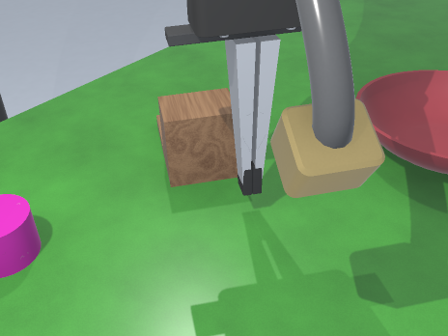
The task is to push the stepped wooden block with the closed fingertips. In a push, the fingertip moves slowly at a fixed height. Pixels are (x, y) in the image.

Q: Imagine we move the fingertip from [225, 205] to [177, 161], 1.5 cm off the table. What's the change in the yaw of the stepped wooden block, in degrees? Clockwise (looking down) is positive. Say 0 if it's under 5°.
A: 14
